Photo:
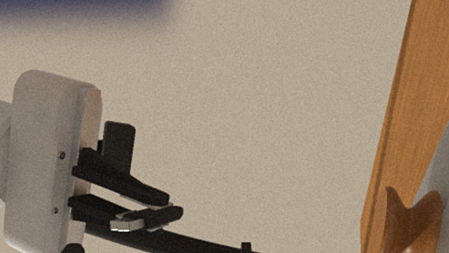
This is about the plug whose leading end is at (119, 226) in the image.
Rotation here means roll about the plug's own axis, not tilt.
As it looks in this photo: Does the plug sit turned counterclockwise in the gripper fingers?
yes

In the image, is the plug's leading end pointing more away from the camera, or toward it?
toward

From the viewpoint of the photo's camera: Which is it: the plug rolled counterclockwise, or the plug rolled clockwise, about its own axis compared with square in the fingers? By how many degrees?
counterclockwise, 18°
